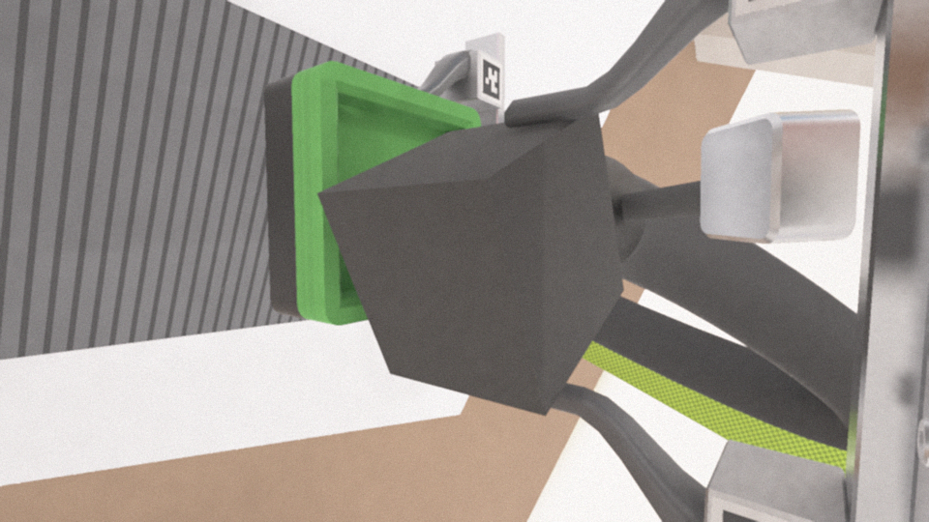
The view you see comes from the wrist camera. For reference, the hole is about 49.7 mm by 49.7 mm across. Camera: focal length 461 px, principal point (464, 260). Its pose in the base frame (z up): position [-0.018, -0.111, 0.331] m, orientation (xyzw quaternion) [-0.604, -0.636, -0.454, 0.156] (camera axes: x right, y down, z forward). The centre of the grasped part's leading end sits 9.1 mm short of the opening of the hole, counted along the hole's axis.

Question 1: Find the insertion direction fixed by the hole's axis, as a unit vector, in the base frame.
[0.35, -0.02, -0.94]

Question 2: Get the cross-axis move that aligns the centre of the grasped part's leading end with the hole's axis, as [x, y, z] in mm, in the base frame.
[-10.5, 9.0, -4.1]

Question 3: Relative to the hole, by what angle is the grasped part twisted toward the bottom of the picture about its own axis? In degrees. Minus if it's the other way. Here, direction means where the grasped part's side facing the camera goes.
24

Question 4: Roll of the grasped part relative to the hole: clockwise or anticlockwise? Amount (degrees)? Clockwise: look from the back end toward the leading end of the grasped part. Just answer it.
24 degrees anticlockwise

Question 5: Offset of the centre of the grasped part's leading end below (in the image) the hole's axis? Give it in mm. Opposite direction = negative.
11.9

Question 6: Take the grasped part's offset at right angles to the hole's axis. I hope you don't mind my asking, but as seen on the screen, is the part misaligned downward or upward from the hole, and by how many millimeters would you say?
Downward, 11.9 mm

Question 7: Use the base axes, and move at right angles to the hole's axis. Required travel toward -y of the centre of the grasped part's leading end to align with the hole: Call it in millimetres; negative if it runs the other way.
-9.0

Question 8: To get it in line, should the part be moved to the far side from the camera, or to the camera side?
To the far side from the camera, 8.2 mm.

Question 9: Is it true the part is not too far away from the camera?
Yes

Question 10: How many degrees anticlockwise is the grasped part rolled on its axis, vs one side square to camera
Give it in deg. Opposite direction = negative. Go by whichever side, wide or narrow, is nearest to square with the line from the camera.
27

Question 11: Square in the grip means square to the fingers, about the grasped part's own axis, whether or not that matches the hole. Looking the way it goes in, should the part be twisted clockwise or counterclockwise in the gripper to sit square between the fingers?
It should be twisted clockwise in the gripper.

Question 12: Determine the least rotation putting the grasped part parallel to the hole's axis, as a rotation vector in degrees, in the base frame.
[0, 0, 0]
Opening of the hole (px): (416, 201)
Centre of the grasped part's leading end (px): (421, 245)
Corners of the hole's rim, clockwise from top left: (342, 90), (469, 127), (469, 280), (346, 299)
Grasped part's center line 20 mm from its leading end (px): (484, 247)
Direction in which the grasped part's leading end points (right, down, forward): [-0.79, -0.04, 0.61]
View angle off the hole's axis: 47 degrees
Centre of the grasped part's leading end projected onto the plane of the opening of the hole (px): (396, 244)
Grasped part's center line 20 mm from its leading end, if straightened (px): (484, 247)
